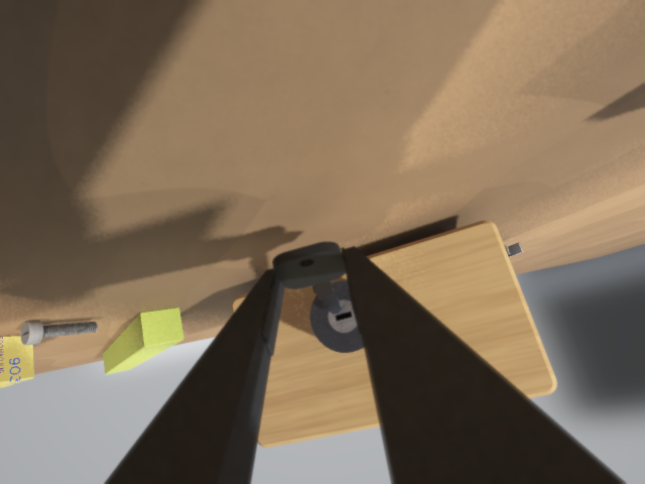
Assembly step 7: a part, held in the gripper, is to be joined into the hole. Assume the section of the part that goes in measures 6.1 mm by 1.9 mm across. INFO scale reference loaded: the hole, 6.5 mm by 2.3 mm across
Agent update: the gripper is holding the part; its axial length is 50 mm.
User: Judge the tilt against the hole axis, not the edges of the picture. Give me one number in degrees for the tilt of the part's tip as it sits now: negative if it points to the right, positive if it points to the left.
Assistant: +5°
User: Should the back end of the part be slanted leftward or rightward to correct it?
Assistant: It should be slanted leftward.
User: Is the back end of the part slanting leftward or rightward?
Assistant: It slants rightward.
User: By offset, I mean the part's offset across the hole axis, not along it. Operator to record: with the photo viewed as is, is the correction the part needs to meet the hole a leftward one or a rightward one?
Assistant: Rightward
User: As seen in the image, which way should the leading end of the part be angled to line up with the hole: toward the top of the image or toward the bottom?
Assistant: top
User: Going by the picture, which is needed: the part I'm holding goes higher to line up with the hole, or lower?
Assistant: lower
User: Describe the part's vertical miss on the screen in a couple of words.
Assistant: Too far up
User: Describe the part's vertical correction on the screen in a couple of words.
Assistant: Move it down
